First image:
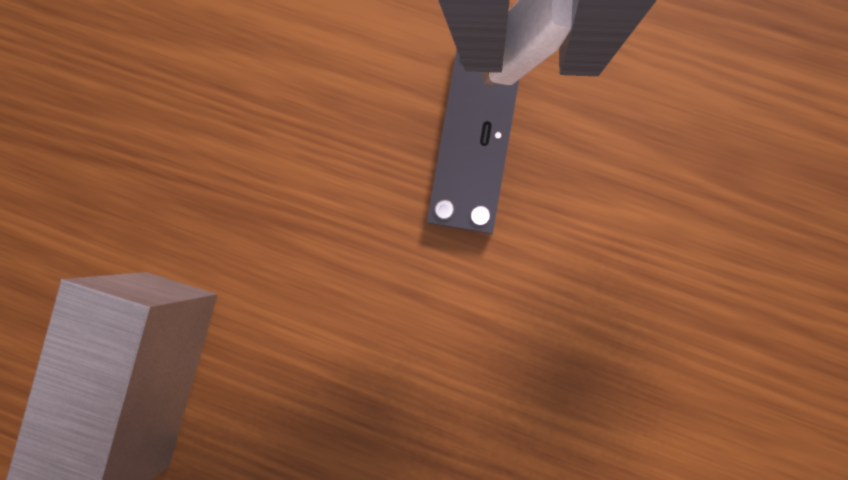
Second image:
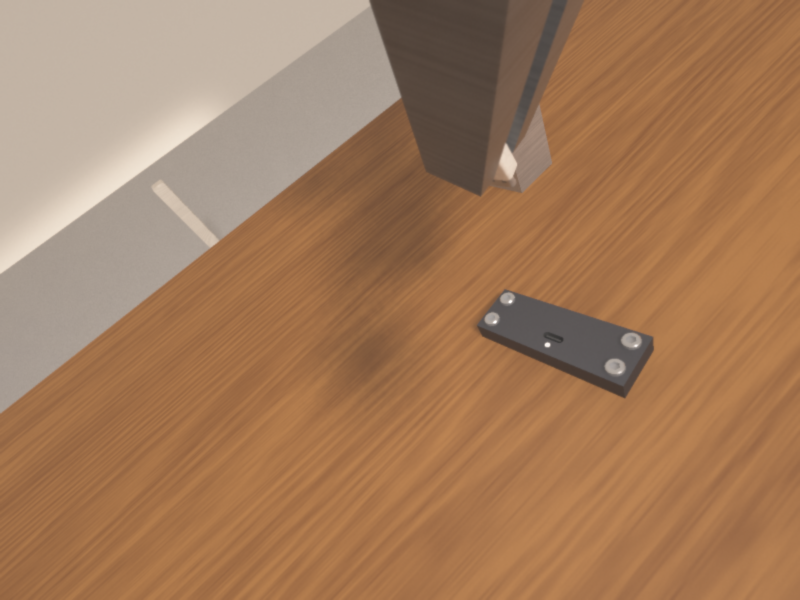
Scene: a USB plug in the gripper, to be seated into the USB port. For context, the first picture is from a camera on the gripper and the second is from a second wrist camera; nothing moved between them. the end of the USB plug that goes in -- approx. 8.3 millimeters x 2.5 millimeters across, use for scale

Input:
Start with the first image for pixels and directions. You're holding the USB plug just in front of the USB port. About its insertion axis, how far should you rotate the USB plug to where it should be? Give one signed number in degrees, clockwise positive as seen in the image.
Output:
+6.0°
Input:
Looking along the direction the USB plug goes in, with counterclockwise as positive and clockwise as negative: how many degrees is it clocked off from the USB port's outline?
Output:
6.0°
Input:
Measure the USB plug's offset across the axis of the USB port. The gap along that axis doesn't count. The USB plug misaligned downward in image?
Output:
Yes
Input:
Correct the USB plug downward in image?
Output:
No
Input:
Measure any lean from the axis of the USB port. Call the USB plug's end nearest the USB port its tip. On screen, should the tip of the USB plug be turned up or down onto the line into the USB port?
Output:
up
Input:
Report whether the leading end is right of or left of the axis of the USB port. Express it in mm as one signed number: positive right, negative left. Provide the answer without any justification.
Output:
-0.3
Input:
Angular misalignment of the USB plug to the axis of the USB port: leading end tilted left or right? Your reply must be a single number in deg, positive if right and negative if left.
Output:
-22.3
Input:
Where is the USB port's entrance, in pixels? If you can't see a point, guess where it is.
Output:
x=485, y=133
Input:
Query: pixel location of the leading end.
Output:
x=488, y=68
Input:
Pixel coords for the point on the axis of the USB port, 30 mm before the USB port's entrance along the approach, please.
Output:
x=487, y=115
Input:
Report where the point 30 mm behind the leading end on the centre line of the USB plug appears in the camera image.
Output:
x=557, y=6
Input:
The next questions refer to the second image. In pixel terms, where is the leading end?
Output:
x=503, y=183
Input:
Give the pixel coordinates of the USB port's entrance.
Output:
x=553, y=337
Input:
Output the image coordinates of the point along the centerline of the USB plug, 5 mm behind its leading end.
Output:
x=497, y=174
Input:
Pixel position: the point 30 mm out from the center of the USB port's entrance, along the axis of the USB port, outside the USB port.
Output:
x=538, y=291
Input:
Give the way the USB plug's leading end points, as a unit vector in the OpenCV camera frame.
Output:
[0.52, 0.29, 0.80]
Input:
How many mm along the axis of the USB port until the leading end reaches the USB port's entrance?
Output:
79.5 mm
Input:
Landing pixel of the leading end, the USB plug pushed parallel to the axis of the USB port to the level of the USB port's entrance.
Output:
x=552, y=336
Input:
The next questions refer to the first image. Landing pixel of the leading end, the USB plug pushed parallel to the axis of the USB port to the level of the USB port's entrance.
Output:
x=484, y=135
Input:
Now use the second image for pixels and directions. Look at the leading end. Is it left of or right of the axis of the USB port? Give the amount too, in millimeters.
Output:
Left, 0.3 mm
